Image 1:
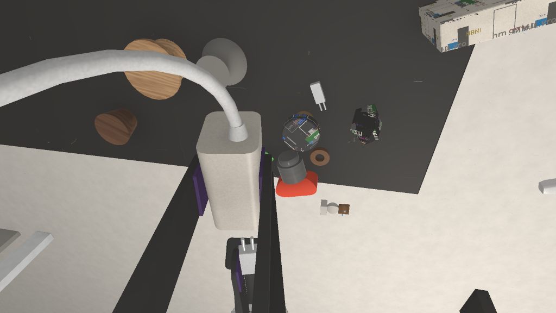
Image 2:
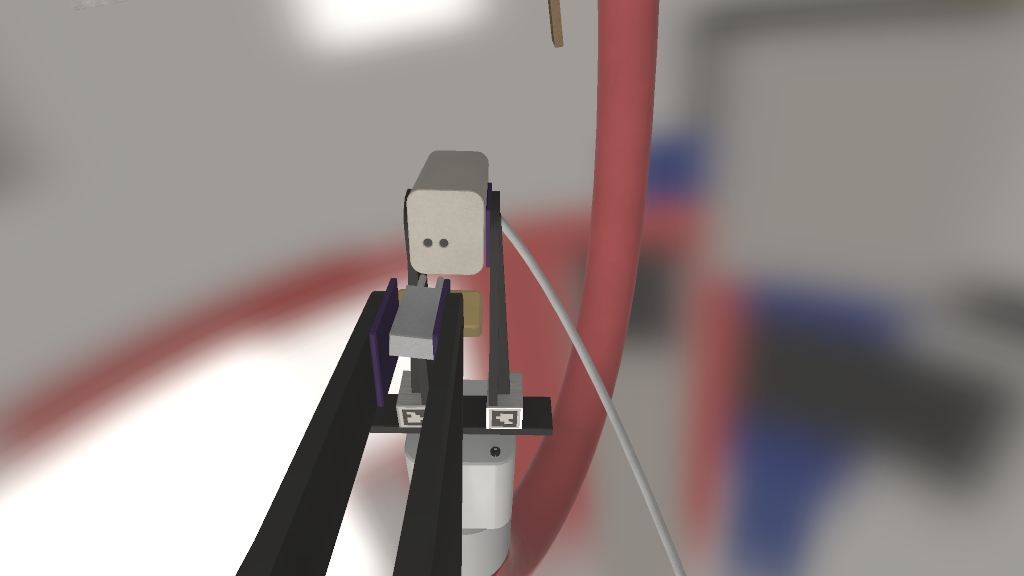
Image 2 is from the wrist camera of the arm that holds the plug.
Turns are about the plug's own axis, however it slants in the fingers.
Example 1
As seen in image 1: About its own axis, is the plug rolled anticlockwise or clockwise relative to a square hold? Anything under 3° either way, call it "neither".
Anticlockwise
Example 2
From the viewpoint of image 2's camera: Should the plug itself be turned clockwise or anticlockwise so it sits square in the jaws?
Anticlockwise
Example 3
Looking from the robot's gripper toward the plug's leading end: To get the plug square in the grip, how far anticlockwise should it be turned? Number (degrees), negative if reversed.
6
